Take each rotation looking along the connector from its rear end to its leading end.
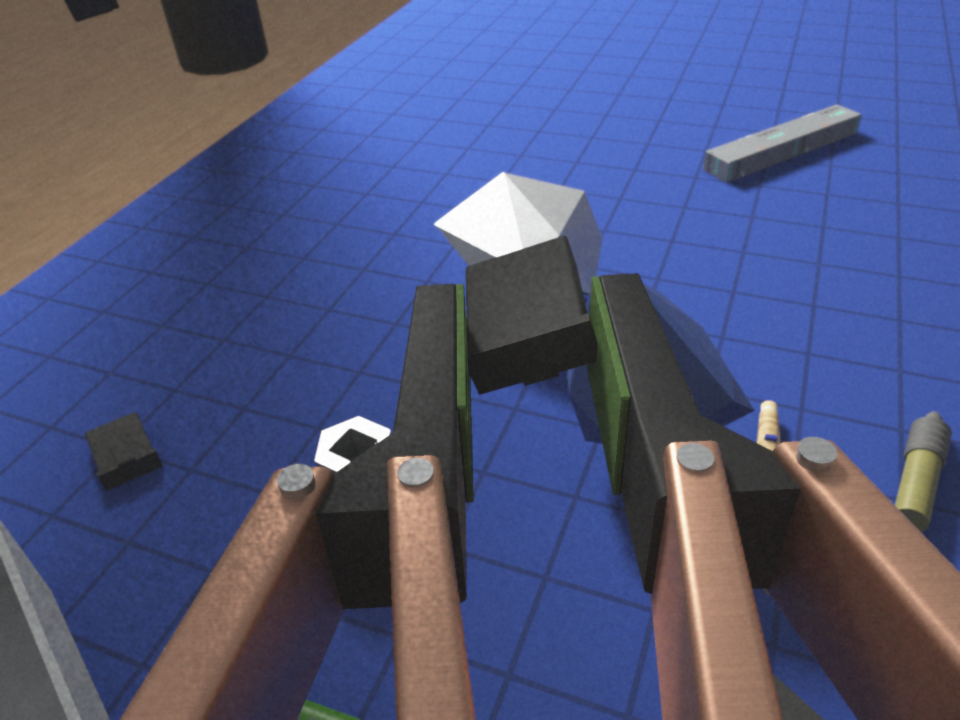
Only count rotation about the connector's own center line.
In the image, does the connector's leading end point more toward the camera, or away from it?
away
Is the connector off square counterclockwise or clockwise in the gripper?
counterclockwise
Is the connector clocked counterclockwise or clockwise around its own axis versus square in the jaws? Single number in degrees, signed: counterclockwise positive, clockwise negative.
16.9
